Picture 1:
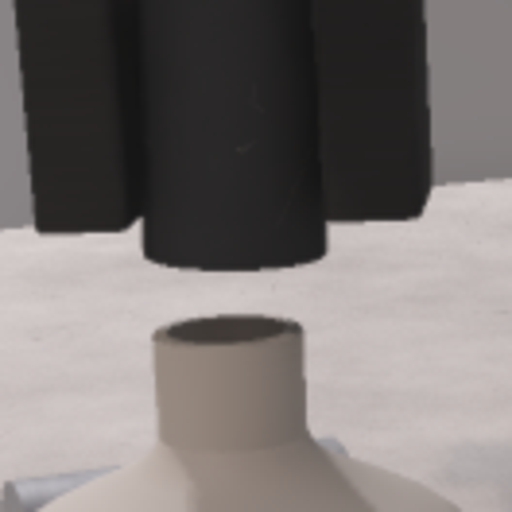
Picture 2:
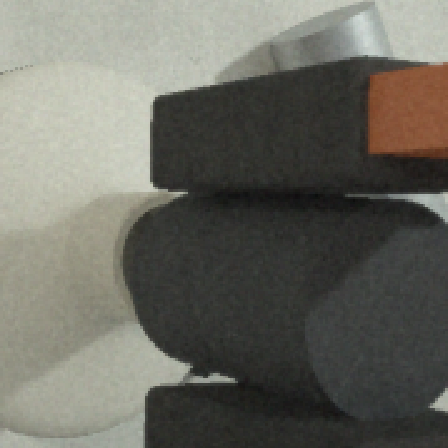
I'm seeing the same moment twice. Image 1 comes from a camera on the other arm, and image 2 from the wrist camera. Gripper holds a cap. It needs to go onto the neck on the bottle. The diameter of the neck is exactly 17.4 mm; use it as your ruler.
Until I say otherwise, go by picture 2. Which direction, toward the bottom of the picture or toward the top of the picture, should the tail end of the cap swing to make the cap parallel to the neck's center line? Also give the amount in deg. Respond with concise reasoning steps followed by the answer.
Leading end at (205, 276)
20 mm back along its center line: (321, 298)
If it were straight, that would be at (320, 291)
The difference has a component of 6.6 px toward the bottom of the picture
At about 9.94 px/mm, that's 6.6 / 9.94 = 0.7 mm
Its tail end leans asin(0.7 / 20) = 2° that way, so its leading end points toward the top of the picture
So: Up, 2°

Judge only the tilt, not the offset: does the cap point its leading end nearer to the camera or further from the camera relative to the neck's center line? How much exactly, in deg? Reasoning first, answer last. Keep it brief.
If it were straight, the cap would be seen about 35° from end-on
It's seen about 36° from end-on
Its tail end leans 36 - 35 = 1° further from the camera, so its leading end points nearer to the camera
So: Nearer, 1°
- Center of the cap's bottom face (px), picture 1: (235, 255)
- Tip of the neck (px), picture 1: (227, 329)
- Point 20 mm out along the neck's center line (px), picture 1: (219, 155)
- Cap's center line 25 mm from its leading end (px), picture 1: (232, 31)
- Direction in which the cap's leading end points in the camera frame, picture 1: [0.01, 0.97, 0.25]
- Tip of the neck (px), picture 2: (170, 260)
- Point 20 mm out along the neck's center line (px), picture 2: (271, 271)
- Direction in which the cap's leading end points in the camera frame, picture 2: [-0.44, -0.02, 0.90]
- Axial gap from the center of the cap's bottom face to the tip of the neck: 8.8 mm
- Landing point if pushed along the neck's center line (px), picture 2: (165, 271)
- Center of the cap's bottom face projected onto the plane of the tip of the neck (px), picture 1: (238, 330)
